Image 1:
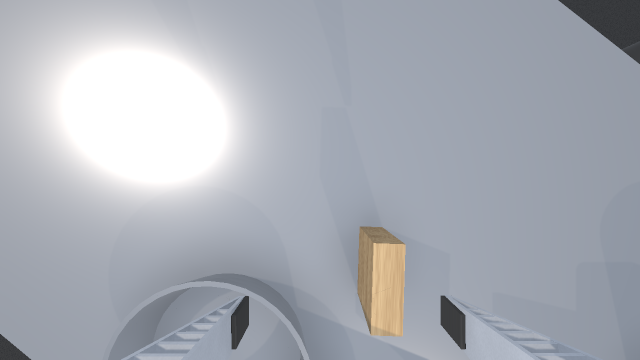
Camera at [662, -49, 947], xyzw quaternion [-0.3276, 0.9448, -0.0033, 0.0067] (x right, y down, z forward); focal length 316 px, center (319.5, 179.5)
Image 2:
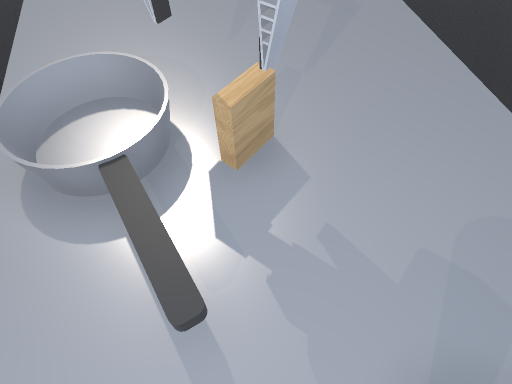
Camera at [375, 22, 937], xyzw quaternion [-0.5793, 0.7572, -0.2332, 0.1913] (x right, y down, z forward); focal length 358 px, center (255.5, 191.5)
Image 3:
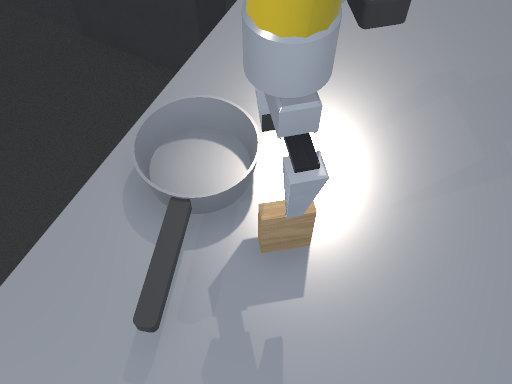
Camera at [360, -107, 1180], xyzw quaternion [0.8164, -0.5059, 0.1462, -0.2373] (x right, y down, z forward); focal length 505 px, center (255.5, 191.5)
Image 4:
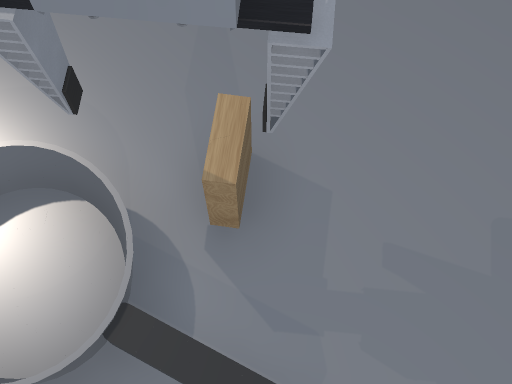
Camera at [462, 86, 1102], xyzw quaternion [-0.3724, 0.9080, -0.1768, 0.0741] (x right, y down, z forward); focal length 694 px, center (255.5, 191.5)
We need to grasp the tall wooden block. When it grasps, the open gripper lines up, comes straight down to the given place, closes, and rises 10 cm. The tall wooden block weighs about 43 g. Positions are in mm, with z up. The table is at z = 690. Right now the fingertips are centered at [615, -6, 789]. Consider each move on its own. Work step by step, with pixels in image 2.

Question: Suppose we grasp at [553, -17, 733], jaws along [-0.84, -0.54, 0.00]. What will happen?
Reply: Open fingertips: [208, 121] and [300, 184]
Their height above the table: 43 mm
Way in: clear.
The fingers overlap it by 29 mm from their tips.
They only catch its edge, so the first finger pushes it aside.
Answer: A finger catches its edge, and pushes it aside.

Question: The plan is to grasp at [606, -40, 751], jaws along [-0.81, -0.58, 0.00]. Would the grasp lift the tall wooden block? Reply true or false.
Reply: Open fingertips: [218, 60] and [310, 107]
Their height above the table: 61 mm
Way in: clear.
The fingers overlap it by 11 mm from their tips.
Width at the pads: 18 mm
Once gripped, the pads press on it head-on.
Weight: about 43 g
Center of mass: [246, 118], 22 mm horizontally from the middle of where it's gripped
The pads can hold that.
Answer: true

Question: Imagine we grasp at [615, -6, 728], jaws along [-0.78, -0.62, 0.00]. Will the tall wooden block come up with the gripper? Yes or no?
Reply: Open fingertips: [180, 84] and [265, 128]
Their height above the table: 38 mm
Way in: clear.
The fingers overlap it by 34 mm from their tips.
Width at the pads: 30 mm
Once gripped, the pads press on it head-on.
Weight: about 43 g
Center of mass: [246, 118], 1 mm horizontally from the middle of where it's gripped
The pads can hold that.
Answer: Yes

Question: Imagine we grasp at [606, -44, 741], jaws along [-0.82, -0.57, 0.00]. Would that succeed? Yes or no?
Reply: Open fingertips: [224, 68] and [313, 116]
Their height above the table: 51 mm
Way in: clear.
The fingers overlap it by 21 mm from their tips.
Width at the pads: 18 mm
Once gripped, the pads press on it head-on.
Weight: about 43 g
Center of mass: [246, 118], 23 mm horizontally from the middle of where it's gripped
The pads can hold that.
Answer: Yes

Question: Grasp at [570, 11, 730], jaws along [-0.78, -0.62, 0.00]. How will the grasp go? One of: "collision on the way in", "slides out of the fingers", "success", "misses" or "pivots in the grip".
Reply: Open fingertips: [167, 120] and [259, 173]
Their height above the table: 40 mm
Way in: a finger hits the pan at [158, 117].
Answer: collision on the way in

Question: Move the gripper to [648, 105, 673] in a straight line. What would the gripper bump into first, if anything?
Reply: Path of the gripper's tip: [212, 40] to [110, 146]
Height above the table: 99 mm to -17 mm
After 39 mm, a finger hits the tall wooden block at [236, 90].
Answer: The tall wooden block

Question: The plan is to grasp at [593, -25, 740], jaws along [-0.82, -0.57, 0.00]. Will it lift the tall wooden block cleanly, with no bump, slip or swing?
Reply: Open fingertips: [207, 83] and [295, 134]
Their height above the table: 50 mm
Way in: clear.
The fingers overlap it by 23 mm from their tips.
Width at the pads: 18 mm
Once gripped, the pads press on it head-on.
Weight: about 43 g
Center of mass: [246, 118], 1 mm horizontally from the middle of where it's gripped
The pads can hold that.
Answer: Yes.

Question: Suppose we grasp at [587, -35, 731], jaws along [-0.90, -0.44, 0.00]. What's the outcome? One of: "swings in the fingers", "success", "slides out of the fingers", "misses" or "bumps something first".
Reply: Open fingertips: [226, 89] and [303, 149]
Their height above the table: 41 mm
Way in: clear.
The fingers overlap it by 31 mm from their tips.
Width at the pads: 23 mm
Once gripped, the pads press on it head-on.
Weight: about 43 g
Center of mass: [246, 118], 7 mm horizontally from the middle of where it's gripped
The pads can hold that.
Answer: success
